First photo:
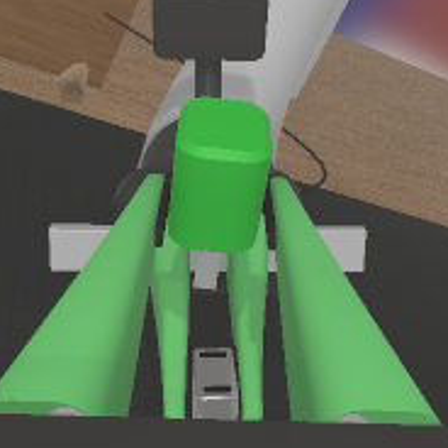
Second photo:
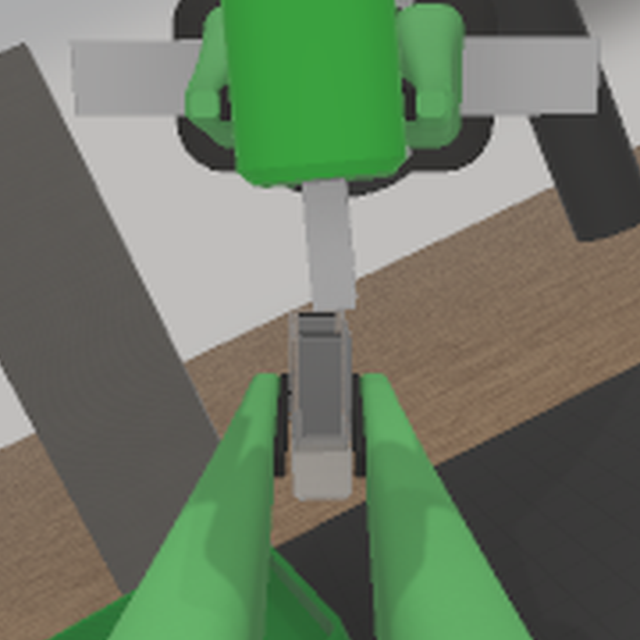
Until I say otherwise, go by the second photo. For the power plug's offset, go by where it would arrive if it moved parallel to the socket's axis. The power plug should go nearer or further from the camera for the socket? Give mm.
Further, 28.4 mm.
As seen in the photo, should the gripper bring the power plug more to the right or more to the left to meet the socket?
It should bring it more to the left.
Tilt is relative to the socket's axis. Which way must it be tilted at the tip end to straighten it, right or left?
left
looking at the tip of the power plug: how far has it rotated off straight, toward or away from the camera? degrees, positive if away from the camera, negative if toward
-9.7°
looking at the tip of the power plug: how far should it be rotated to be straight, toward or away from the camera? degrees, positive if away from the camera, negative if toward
+9.7°
